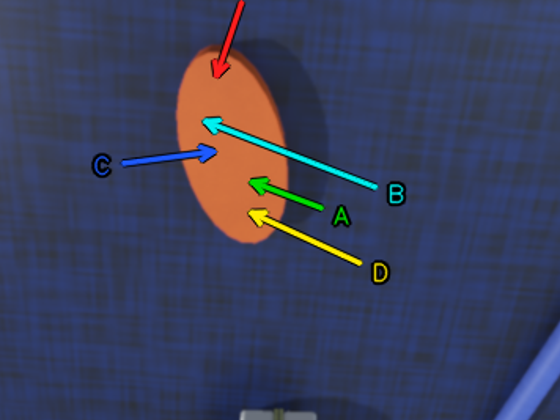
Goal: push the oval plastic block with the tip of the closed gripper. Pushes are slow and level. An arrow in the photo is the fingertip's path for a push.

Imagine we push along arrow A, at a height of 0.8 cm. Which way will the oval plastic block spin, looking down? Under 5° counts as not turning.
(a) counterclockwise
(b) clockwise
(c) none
b
